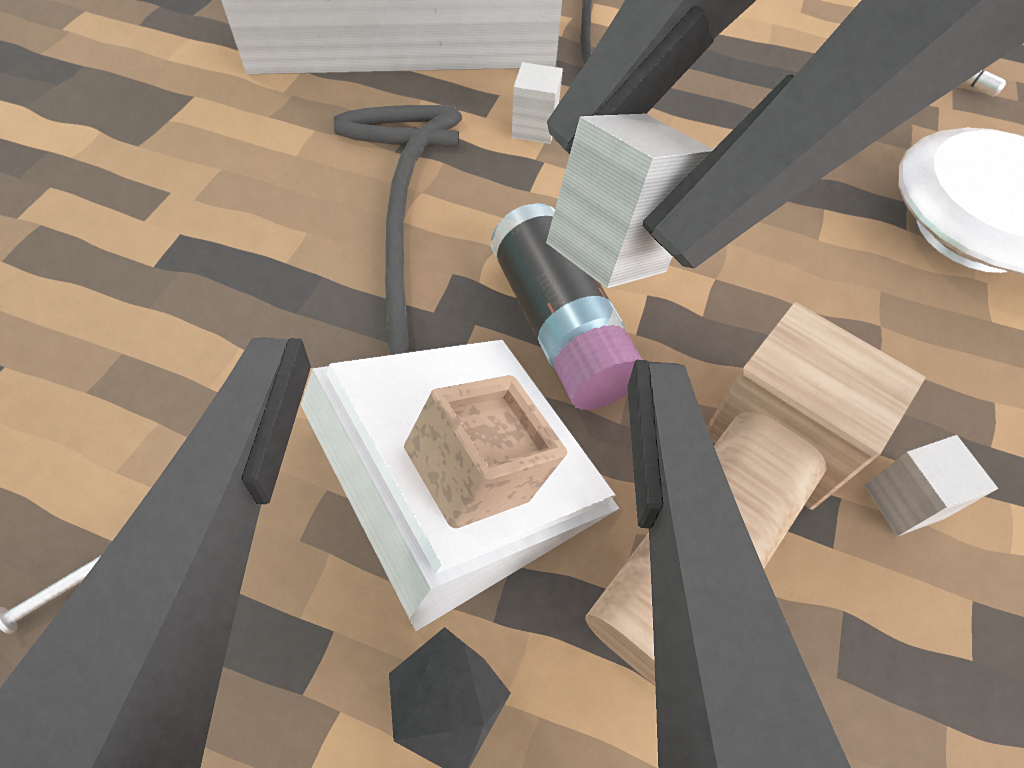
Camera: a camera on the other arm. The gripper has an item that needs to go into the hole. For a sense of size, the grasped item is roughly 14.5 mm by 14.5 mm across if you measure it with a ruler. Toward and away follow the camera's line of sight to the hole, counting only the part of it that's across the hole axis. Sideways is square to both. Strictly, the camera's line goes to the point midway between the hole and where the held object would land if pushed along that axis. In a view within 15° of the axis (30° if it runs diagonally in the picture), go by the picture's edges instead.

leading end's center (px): (606, 257)
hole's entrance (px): (501, 421)
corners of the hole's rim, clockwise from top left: (450, 398), (510, 386), (551, 444), (491, 462)
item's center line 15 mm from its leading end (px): (635, 170)
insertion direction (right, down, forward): [-0.41, 0.65, 0.63]
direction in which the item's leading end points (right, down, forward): [-0.20, 0.75, 0.63]
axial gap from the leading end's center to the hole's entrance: 44 mm
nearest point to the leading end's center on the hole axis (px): (607, 257)
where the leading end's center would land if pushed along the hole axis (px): (499, 422)
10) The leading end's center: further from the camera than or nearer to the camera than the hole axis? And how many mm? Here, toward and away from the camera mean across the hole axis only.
0 mm
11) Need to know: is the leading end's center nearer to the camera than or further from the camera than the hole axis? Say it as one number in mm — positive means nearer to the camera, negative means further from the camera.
0
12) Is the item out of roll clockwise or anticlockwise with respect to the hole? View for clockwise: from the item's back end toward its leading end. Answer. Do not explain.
anticlockwise
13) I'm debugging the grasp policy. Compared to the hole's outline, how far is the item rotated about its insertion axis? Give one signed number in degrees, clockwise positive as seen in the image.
-2.6°
